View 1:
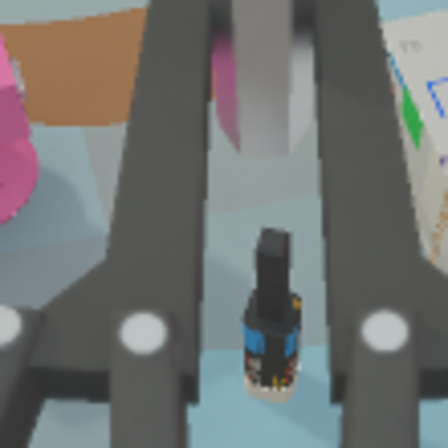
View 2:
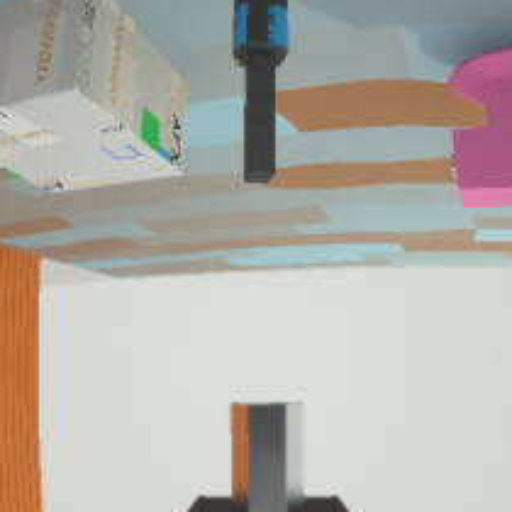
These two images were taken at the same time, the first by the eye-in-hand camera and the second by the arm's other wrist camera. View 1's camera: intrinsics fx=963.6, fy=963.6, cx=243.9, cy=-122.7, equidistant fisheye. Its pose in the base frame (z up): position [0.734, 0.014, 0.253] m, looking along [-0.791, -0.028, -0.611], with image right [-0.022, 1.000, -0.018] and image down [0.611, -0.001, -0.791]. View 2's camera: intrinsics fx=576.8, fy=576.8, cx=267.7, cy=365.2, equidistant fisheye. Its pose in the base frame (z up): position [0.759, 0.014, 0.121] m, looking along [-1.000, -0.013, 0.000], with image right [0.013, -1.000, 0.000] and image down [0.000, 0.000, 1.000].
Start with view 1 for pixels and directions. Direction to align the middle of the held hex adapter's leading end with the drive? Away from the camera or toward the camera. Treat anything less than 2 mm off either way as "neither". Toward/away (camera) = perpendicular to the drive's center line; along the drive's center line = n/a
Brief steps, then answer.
View 1: leading end at [264, 123], drive at [273, 239]
View 2: leading end at [267, 402], drive at [259, 180]
Let g be the gap along the axis, d the offset away from view 1's camera, and s the offset to the right in view 1
s ≈ -1.7 mm
In view 1 it looks 19.0 mm out along the axis: 0.51 g + 0.86 d + 0.01 s = 19.0
In view 2 it looks 45.4 mm out along the axis: 0.95 g + 0.32 d = 45.4
Solving: g = 50.4 mm, d = -7.8 mm
Answer: Away
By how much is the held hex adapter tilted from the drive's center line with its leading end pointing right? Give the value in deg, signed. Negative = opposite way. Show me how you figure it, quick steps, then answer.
Leading end at [264, 123]
20 mm back along its center line: [263, 45]
If it were straight, that would be at [264, 40]
The difference has a component of 1.1 px left
At about 6.82 px/mm, that's 1.1 / 6.82 = 0.2 mm
Its back end leans asin(0.2 / 20) = 1° that way, so its leading end points right
Answer: 1
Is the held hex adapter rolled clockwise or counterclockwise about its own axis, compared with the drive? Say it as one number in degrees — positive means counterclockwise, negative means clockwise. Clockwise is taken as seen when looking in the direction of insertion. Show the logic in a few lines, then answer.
Across its leading end, its midline runs from [220, 123] to [308, 122]
Matched to the drive, that would run from [222, 113] to [307, 131]
So it's rolled about 15° counterclockwise
Answer: 15
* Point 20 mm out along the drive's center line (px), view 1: [274, 186]
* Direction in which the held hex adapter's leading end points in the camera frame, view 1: [0.03, 0.76, 0.65]
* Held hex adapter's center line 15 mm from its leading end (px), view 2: [267, 473]
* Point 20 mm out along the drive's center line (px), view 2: [259, 264]
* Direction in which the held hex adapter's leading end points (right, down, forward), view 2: [-0.01, -1.00, 0.05]
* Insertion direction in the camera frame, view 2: [0.00, -1.00, 0.00]
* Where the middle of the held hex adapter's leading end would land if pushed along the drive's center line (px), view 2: [267, 168]
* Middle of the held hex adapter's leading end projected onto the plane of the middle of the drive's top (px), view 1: [265, 272]
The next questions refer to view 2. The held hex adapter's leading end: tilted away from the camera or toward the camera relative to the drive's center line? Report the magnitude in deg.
Away, 3°
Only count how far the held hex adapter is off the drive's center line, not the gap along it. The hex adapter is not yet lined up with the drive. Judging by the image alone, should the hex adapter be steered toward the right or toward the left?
Toward the left
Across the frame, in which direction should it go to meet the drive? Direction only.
left
